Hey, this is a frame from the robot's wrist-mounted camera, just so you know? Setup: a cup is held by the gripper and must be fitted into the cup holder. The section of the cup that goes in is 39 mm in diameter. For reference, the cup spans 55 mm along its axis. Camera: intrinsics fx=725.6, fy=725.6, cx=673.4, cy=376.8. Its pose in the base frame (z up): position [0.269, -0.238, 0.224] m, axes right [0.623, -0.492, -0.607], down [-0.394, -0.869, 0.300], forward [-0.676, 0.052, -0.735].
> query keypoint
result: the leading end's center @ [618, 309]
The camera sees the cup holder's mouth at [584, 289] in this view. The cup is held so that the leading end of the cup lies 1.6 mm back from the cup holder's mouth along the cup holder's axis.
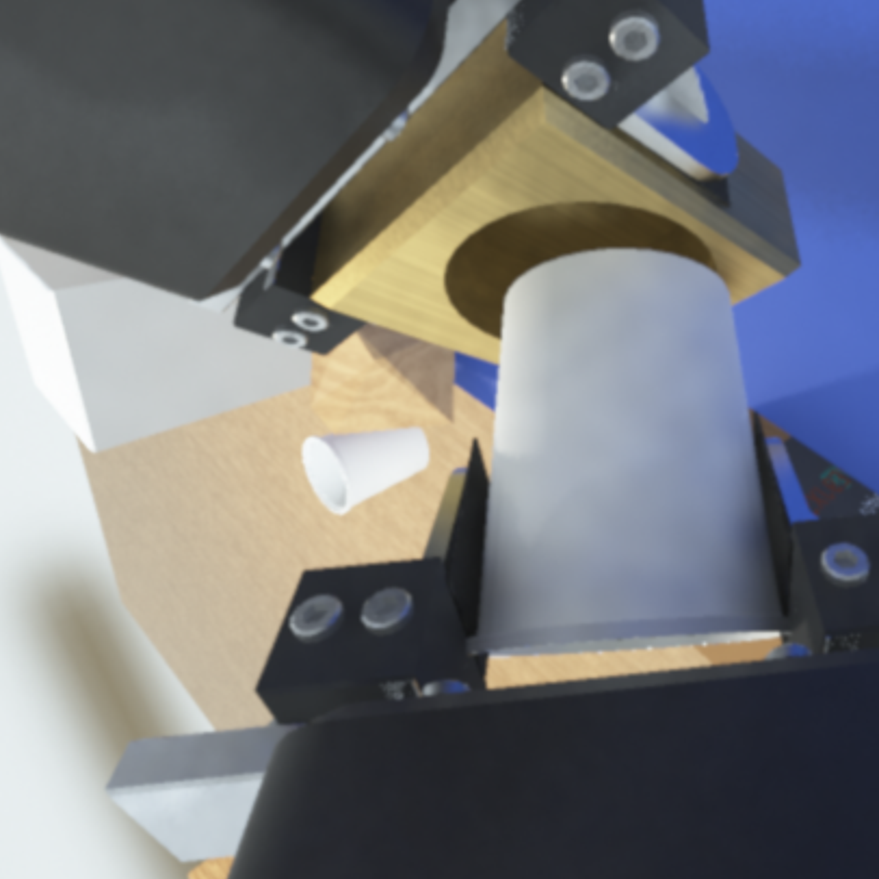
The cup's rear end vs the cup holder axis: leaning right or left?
left
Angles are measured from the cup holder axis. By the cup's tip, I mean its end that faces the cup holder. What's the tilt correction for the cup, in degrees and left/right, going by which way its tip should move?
2° left
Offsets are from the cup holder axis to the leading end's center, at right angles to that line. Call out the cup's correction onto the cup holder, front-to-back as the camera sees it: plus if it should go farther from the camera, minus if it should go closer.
-4.4 mm
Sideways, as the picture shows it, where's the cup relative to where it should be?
Too far right
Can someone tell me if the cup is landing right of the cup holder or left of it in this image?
It's landing right of it.
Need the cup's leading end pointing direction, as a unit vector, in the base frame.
[0.07, 0.86, -0.51]
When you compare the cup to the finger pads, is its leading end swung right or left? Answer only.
right
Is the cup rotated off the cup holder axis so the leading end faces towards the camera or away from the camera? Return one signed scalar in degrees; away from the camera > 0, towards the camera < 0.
-4
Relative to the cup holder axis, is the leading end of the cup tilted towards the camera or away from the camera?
towards
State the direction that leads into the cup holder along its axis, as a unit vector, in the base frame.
[0.00, 0.85, -0.53]
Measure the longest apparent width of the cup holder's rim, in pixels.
273 px
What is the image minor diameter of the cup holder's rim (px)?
150 px
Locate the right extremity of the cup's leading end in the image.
[728, 306]
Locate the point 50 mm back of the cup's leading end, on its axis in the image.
[630, 607]
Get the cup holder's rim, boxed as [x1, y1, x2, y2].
[444, 201, 716, 352]
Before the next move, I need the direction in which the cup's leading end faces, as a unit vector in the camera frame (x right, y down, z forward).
[-0.06, -0.93, 0.37]
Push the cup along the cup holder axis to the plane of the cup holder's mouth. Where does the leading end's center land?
[618, 301]
